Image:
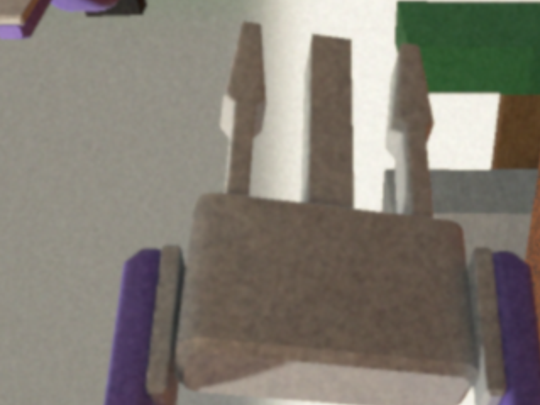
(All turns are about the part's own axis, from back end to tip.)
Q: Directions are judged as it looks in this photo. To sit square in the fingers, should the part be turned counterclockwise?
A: yes

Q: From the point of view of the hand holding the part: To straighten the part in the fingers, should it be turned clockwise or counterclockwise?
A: counterclockwise
